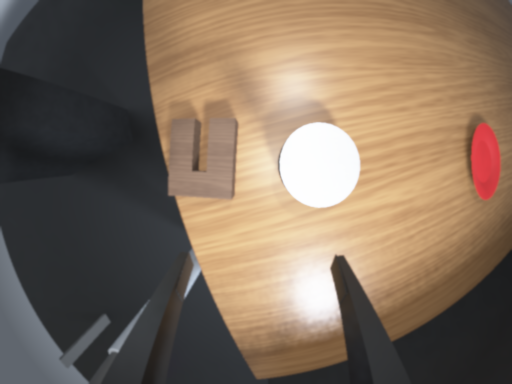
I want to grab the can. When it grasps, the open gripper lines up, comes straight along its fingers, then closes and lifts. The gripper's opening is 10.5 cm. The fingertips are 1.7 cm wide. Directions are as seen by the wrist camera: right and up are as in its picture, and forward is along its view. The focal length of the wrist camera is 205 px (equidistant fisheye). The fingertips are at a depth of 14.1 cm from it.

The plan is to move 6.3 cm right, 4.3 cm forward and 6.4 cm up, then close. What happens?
The fingers miss it, and close on air.

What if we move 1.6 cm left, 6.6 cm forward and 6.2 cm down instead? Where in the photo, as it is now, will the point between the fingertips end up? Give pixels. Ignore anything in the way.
[245, 293]

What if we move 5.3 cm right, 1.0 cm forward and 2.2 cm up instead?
[329, 228]

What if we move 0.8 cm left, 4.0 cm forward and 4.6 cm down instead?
[252, 292]

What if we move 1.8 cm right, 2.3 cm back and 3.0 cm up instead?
[292, 227]
